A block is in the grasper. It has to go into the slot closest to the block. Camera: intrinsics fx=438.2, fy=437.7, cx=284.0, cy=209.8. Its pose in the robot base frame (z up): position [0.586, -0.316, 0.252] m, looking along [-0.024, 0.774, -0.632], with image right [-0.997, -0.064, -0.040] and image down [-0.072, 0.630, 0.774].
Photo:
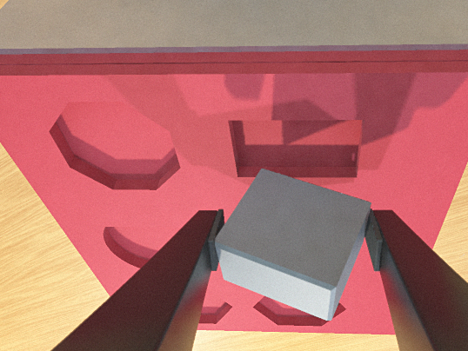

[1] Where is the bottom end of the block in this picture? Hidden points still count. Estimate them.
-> (314, 203)

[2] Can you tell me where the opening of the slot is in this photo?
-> (296, 150)

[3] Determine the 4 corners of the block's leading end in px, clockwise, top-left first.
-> (266, 169), (368, 201), (361, 236), (268, 205)

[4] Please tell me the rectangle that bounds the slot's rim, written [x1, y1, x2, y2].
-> [228, 120, 364, 177]

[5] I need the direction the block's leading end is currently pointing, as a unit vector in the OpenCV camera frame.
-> [0.41, -0.72, 0.56]

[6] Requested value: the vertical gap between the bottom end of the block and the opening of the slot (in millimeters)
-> 10.9 mm

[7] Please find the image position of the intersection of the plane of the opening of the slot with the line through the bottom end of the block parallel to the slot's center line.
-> (314, 177)

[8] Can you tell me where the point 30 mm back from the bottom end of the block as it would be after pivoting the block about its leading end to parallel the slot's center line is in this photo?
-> (315, 289)

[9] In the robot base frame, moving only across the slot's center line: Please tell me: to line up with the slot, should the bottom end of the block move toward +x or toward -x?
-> +x

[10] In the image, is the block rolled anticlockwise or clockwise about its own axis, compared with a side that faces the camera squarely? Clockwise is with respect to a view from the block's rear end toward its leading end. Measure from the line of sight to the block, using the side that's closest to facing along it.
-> Anticlockwise

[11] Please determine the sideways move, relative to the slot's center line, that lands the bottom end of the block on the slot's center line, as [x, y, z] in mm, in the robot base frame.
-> [6.9, -11.3, 0.0]

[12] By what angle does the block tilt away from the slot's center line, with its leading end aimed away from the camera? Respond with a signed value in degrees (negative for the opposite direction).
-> -1

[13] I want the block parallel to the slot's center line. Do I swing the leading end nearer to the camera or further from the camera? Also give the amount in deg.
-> Further, 1°

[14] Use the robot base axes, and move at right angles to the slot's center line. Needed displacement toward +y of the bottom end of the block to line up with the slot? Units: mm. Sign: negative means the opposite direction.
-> -11.3

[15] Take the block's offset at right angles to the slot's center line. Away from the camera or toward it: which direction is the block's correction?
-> Toward the camera.

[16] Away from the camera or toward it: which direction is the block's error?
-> Away from the camera.

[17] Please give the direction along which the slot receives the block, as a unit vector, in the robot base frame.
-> [0.00, 0.00, -1.00]

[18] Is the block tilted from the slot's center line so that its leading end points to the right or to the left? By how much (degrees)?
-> Right, 22°

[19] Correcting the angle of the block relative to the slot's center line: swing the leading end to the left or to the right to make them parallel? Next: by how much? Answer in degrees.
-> Left, 22°
